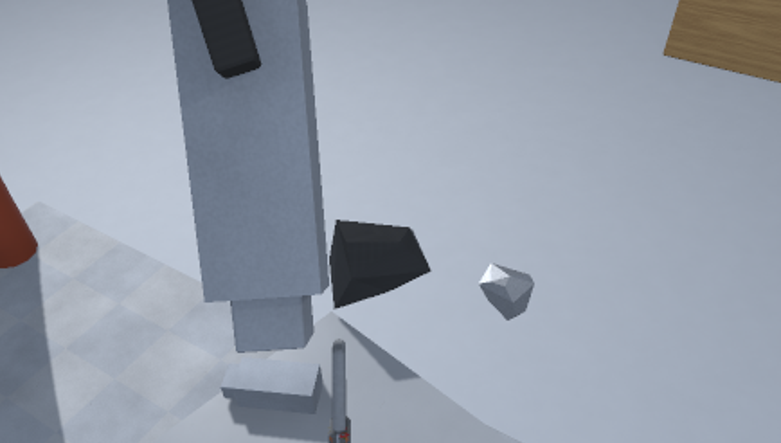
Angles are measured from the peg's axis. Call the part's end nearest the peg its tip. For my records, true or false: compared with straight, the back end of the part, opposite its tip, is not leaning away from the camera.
False

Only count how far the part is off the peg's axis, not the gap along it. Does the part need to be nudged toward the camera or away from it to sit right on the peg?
Away from it

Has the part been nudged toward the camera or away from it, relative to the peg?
Toward it

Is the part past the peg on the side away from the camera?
No

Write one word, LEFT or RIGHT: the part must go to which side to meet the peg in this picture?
RIGHT

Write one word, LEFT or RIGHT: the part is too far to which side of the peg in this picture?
LEFT

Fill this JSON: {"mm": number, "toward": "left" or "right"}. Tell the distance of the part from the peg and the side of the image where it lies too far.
{"mm": 14, "toward": "left"}

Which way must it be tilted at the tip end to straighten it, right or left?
left
